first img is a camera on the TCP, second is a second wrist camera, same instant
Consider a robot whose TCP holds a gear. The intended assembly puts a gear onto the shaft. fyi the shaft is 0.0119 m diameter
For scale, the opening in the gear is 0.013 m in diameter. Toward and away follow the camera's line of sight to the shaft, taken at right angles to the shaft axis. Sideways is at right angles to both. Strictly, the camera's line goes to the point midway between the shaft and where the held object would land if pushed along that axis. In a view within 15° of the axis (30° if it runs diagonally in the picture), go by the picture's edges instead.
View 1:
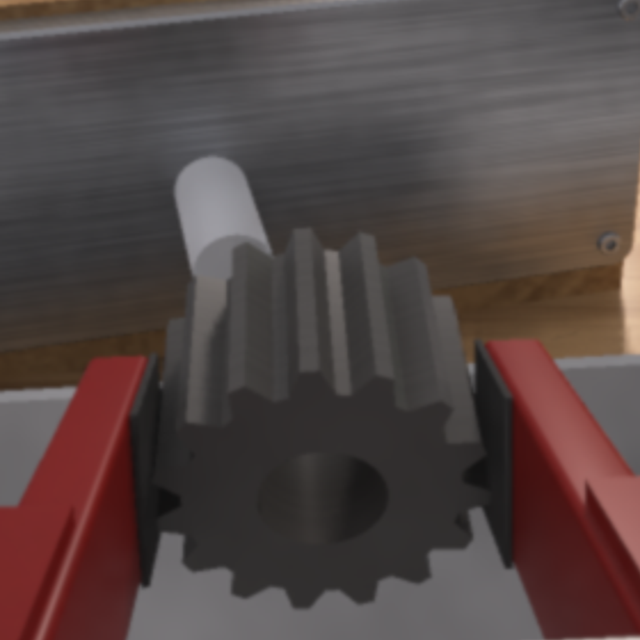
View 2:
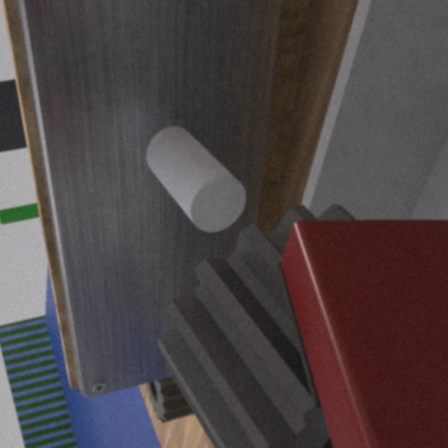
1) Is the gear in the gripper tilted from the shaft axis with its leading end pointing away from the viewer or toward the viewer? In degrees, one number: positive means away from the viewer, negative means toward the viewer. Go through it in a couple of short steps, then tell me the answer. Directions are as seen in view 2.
If it were straight, the gear would be seen about 48° from end-on
It's seen about 59° from end-on
Its back end leans 59 - 48 = 11° away from the viewer, so its leading end points toward the viewer
So: -11

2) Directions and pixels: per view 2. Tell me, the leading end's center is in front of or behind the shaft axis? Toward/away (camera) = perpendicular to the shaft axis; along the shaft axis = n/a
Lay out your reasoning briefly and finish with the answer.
View 2: leading end at (263, 302), shaft at (218, 205)
View 1: leading end at (314, 349), shaft at (234, 271)
Let g be the gap along the axis, d the offset away from view 2's camera, and s the offset to the right in view 2
s ≈ -4.7 mm
In view 2 it looks 14.6 mm out along the axis: 0.61 g + 0.79 d + 0.03 s = 14.6
In view 1 it looks 6.3 mm across the axis (right is positive): -0.89 d + 0.46 s = 6.3
Solving: g = 36.5 mm, d = -9.5 mm
So: In front
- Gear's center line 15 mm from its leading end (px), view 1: (319, 442)
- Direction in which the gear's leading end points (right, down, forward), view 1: [-0.06, -0.58, 0.81]
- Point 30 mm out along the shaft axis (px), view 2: (294, 289)
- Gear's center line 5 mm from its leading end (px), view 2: (282, 326)
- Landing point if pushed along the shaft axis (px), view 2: (173, 191)
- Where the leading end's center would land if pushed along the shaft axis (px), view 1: (263, 208)

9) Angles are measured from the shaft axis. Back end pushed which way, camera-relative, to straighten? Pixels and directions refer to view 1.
Toward the camera.

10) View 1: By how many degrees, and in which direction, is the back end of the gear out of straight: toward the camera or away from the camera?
4°, away from the camera
